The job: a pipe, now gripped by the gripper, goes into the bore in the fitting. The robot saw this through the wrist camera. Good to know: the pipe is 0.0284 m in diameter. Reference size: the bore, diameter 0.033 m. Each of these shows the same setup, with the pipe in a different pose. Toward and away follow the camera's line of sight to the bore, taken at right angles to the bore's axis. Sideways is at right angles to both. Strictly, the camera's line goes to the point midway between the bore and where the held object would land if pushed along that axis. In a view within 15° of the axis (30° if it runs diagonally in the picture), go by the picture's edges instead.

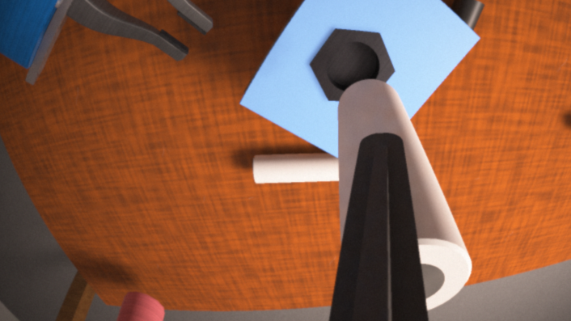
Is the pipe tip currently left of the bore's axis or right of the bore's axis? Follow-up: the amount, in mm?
right, 1 mm

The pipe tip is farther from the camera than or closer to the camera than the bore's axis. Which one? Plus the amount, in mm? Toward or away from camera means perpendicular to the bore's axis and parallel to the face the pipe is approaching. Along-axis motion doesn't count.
farther, 3 mm

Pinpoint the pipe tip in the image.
(369,109)

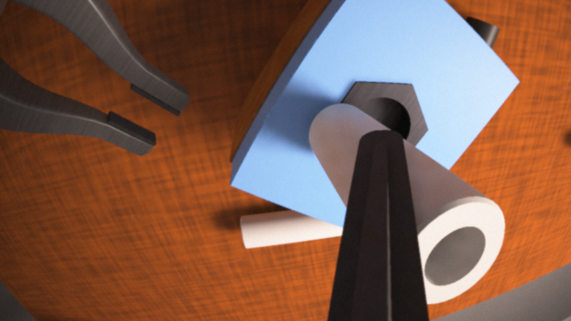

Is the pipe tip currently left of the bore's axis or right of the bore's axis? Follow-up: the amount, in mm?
left, 16 mm

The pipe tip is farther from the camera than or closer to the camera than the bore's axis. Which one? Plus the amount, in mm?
closer, 10 mm

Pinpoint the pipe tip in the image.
(339,134)

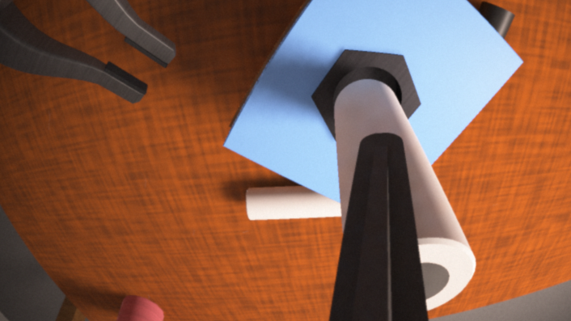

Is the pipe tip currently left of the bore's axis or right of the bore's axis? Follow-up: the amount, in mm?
left, 2 mm

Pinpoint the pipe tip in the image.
(366,109)

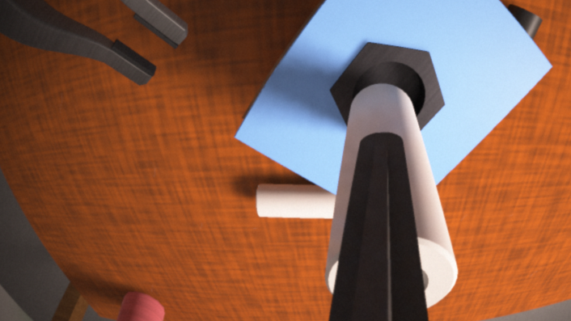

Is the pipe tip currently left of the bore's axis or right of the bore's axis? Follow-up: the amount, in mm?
left, 6 mm

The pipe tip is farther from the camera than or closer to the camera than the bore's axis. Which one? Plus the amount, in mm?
farther, 5 mm

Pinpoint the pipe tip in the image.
(381,113)

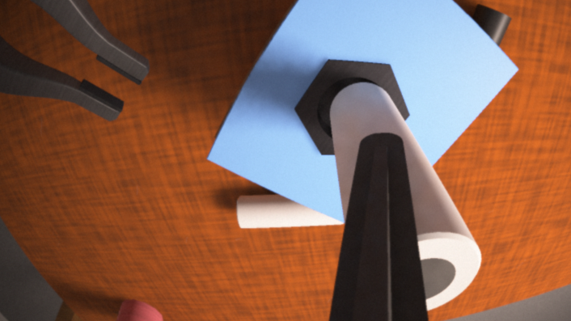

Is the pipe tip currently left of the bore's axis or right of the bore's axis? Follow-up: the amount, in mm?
right, 3 mm

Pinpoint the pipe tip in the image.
(361,112)

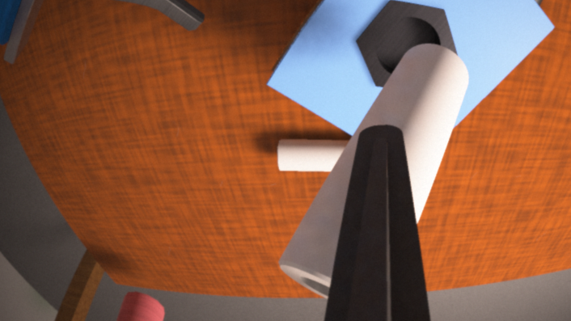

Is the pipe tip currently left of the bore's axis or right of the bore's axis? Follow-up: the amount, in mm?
right, 3 mm

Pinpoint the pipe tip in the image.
(433,74)

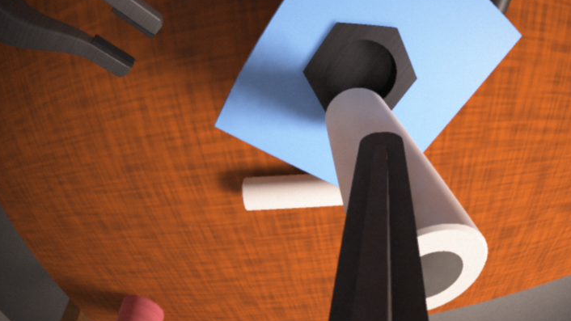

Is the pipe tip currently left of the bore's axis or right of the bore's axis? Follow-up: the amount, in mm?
left, 9 mm

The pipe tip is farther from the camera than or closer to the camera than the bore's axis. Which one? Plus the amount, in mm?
farther, 15 mm

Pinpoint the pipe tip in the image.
(356,118)

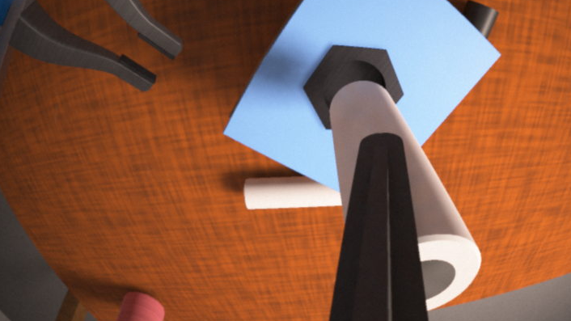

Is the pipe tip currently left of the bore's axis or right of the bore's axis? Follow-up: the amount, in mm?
0 mm

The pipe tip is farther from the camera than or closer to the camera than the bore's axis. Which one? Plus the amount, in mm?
0 mm

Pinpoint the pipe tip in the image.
(361,111)
